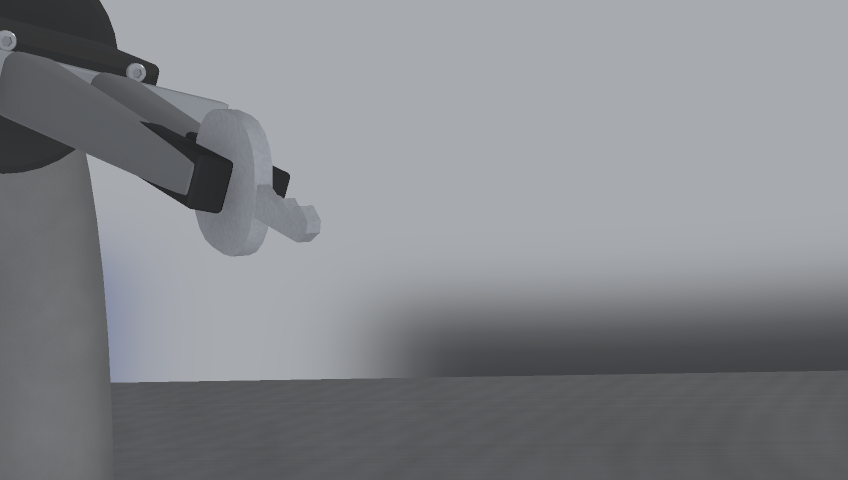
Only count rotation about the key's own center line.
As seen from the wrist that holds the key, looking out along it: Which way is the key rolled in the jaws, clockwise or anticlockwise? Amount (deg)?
clockwise, 12°
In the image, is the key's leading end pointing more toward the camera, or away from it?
toward
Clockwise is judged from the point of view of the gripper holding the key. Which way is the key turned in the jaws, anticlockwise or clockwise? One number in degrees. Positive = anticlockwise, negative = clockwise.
-12
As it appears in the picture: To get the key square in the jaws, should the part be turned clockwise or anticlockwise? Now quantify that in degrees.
clockwise, 12°
